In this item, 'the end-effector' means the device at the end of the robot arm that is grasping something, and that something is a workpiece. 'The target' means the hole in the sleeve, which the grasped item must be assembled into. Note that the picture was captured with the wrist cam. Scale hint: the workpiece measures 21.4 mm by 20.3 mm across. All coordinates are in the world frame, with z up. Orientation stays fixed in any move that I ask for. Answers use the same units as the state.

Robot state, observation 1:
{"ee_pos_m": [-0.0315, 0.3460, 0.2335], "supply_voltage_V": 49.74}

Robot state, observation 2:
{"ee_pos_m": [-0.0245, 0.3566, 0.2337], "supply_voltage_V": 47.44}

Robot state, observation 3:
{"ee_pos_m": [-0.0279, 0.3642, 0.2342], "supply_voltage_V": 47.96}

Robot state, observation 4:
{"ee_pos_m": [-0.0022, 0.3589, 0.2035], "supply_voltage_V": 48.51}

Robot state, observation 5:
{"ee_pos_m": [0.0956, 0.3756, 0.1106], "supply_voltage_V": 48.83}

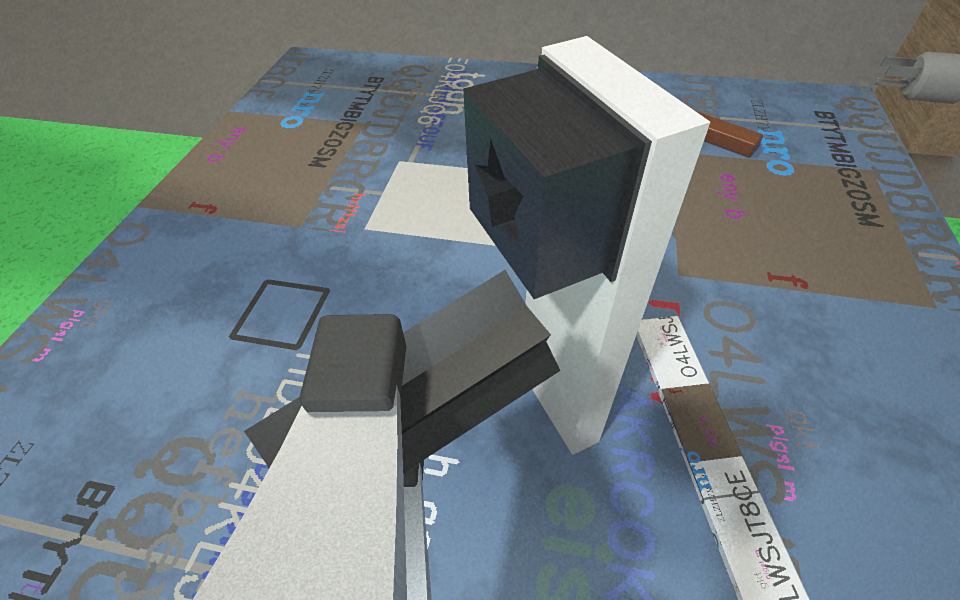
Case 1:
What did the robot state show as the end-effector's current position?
[0.0956, 0.3756, 0.1106]

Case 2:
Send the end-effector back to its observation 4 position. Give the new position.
[-0.0022, 0.3589, 0.2035]
